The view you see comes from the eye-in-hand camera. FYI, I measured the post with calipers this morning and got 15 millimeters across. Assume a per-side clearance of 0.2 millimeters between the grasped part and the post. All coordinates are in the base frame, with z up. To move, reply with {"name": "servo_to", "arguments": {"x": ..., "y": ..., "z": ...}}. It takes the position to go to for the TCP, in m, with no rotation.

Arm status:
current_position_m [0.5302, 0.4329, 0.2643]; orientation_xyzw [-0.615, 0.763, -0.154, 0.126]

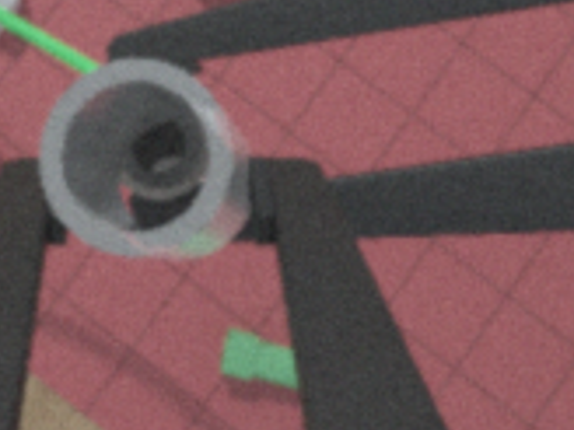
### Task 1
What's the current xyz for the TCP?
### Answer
[0.5302, 0.4329, 0.2643]
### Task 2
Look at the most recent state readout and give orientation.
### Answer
[-0.615, 0.763, -0.154, 0.126]
